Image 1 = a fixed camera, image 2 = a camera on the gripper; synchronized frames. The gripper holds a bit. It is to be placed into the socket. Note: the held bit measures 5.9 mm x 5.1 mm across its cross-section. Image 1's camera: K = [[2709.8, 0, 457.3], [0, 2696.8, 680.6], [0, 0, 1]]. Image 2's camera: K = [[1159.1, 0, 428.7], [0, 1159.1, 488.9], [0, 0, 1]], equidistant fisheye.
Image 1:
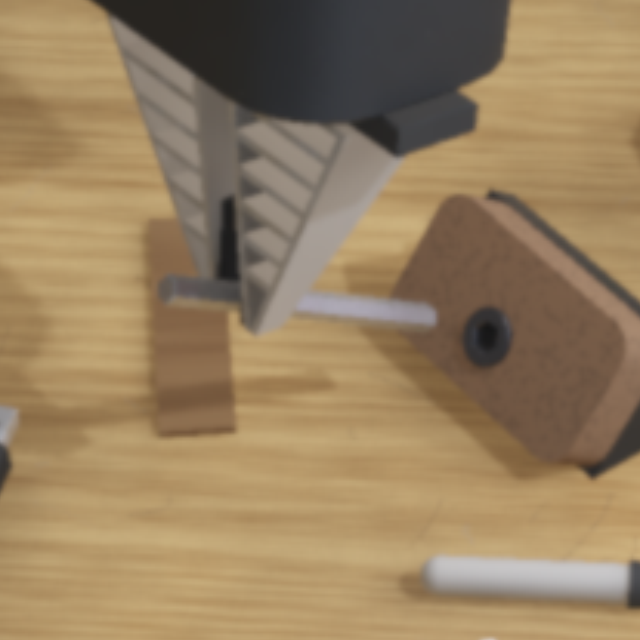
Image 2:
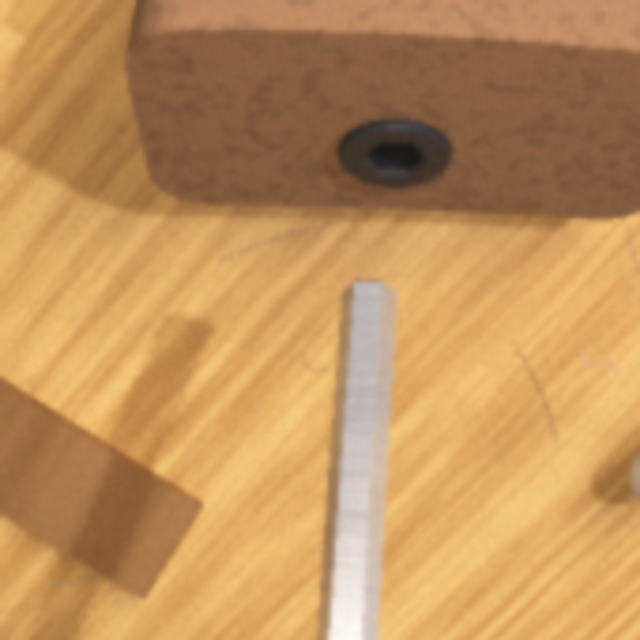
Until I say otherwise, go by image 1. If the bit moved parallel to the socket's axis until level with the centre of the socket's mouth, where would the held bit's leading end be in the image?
(479, 326)
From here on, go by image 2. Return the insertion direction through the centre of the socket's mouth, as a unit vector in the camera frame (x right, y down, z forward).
[0.00, -0.95, 0.30]
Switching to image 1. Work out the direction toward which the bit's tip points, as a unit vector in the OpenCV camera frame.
[0.68, -0.02, 0.73]
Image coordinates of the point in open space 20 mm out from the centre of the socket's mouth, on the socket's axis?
(423, 327)
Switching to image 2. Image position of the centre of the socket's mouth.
(395, 159)
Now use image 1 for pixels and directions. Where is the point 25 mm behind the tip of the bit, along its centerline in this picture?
(340, 308)
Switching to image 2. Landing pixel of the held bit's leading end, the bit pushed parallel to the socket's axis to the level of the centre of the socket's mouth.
(373, 153)
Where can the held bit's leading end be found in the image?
(370, 289)
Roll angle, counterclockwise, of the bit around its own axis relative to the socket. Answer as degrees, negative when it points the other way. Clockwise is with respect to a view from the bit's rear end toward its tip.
5
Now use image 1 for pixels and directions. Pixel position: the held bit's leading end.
(427, 318)
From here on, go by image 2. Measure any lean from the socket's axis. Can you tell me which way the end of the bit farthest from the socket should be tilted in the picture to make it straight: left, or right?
Right
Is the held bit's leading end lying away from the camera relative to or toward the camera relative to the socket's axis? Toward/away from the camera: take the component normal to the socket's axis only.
toward
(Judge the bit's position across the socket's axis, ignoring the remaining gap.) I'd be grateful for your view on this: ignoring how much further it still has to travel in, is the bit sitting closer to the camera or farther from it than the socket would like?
closer
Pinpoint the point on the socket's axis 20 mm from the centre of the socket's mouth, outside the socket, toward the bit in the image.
(392, 318)
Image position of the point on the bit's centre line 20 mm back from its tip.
(357, 473)
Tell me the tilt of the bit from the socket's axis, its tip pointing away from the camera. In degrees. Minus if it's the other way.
-3
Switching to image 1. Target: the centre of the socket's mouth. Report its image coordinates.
(484, 337)
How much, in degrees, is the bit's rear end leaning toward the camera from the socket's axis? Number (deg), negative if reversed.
-4
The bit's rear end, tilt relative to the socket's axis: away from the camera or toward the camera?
away
